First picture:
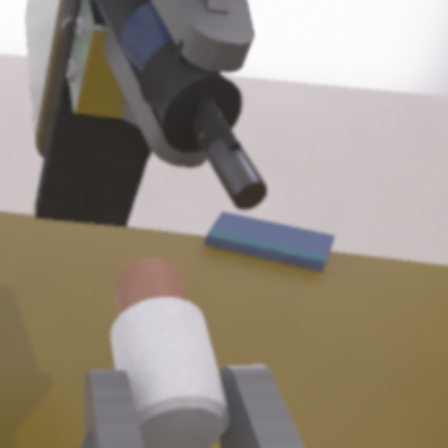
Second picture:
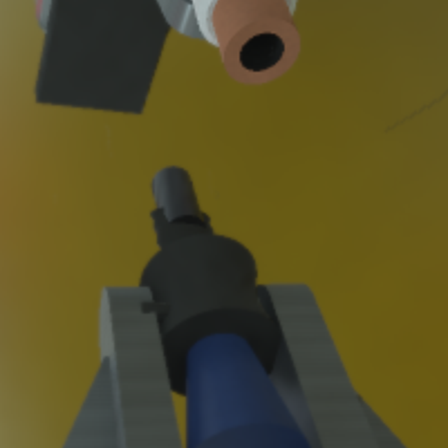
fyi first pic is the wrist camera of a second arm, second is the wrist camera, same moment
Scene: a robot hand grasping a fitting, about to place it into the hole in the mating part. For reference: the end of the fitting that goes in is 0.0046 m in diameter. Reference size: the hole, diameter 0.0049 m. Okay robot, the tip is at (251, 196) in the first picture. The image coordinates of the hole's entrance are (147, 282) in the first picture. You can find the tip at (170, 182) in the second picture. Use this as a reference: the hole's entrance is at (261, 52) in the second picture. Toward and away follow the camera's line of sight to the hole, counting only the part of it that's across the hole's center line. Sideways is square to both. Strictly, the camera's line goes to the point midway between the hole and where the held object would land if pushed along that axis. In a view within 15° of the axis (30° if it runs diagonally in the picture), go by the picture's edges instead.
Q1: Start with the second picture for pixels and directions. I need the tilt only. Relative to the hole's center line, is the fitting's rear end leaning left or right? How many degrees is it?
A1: right, 3°
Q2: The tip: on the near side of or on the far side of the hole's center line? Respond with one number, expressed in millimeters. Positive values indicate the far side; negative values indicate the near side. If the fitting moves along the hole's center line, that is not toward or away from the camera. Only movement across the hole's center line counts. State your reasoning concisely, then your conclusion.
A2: The second picture: tip at (170, 182), hole at (261, 52)
The first picture: tip at (251, 196), hole at (147, 282)
Let g be the gap along the axis, d the offset away from the second picture's camera, and s the offset to the right in the second picture
s ≈ -13.2 mm
In the second picture it looks 9.6 mm out along the axis: 0.62 g + 0.78 d + 0.08 s = 9.6
In the first picture it looks 7.6 mm out along the axis: 0.7 g - 0.52 d - 0.49 s = 7.6
Solving: g = 7.4 mm, d = 7.8 mm
Final answer: 7.8
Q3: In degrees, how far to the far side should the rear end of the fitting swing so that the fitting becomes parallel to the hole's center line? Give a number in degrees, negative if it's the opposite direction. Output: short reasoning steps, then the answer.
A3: If it were straight, the fitting would be seen about 44° from end-on
It's seen about 35° from end-on
Its rear end leans 44 - 35 = 9° to the near side, so its tip points to the far side
Final answer: 9
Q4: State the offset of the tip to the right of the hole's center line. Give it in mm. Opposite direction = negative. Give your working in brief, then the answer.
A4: Tip at (170, 182), hole at (261, 52)
Gap along the axis ≈ 7.4 mm
Pushed straight in, it lands at (162, 140)
Its miss has a component of 117.8 px left
Scale that way ≈ 8.93 px/mm
Offset = 117.8 / 8.93 = 13.2 mm
Final answer: -13.2
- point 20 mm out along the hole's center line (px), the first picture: (127, 187)
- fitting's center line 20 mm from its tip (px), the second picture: (201, 294)
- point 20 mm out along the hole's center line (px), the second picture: (303, 177)
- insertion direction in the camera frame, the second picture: [-0.05, -0.80, 0.60]
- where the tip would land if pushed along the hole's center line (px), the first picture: (265, 234)
